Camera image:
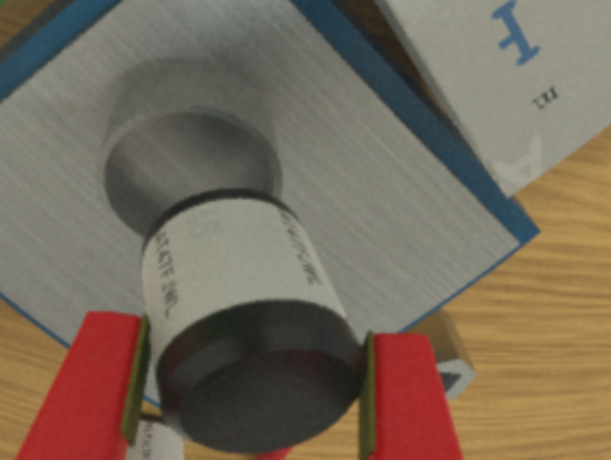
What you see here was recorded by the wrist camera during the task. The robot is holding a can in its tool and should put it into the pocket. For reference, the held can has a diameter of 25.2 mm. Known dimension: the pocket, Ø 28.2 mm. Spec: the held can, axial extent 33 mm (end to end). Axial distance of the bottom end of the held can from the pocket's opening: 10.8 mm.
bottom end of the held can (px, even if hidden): (222, 245)
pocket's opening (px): (188, 185)
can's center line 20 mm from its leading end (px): (247, 333)
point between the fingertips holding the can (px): (256, 338)
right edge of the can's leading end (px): (288, 239)
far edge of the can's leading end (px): (221, 293)
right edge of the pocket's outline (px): (273, 186)
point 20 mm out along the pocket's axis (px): (185, 261)
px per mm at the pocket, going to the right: 6.1
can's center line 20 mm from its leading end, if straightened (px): (225, 335)
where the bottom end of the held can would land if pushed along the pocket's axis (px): (220, 206)
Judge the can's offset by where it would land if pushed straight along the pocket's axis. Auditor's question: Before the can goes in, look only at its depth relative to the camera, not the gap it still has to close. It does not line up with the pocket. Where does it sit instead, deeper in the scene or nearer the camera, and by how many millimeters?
Deeper in the scene, 4 mm
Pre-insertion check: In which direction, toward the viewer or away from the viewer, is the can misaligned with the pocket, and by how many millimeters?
Away from the viewer, 4 mm
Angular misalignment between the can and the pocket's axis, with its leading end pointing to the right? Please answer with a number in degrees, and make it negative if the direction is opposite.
-8
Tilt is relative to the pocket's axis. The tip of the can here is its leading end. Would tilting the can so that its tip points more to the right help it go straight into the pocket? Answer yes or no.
yes
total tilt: 8°
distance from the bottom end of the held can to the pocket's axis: 7 mm
